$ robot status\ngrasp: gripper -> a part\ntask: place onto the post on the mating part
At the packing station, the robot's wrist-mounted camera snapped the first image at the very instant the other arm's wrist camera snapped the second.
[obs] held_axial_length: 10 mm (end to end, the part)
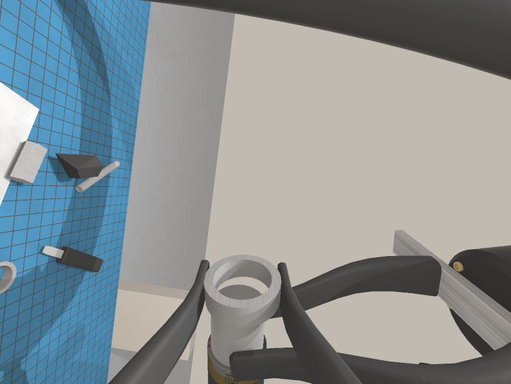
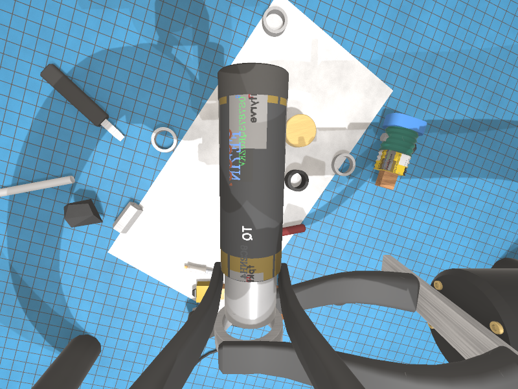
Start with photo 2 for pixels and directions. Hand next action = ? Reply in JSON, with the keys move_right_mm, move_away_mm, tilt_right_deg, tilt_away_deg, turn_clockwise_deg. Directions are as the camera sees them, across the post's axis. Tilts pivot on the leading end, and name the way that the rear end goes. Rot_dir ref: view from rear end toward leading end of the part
{"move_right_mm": 0.9, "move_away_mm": 1.9, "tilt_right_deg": -2, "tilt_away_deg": -2, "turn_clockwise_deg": 0}
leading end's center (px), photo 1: (242, 295)
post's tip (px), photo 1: (238, 303)
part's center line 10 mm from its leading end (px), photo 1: (242, 278)
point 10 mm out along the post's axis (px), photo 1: (239, 285)
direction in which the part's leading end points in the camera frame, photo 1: [0.00, 0.93, 0.36]
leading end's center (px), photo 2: (248, 319)
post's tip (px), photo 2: (250, 310)
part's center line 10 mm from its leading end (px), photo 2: (248, 336)
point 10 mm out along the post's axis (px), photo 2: (250, 328)
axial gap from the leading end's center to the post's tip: 3.5 mm
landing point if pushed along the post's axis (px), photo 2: (248, 313)
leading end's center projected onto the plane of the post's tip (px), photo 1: (242, 301)

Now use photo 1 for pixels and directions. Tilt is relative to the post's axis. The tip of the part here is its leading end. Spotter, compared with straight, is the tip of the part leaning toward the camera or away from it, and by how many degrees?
Away from the camera, 2.2°

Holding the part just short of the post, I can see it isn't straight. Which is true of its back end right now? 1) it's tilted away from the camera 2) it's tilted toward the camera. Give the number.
2
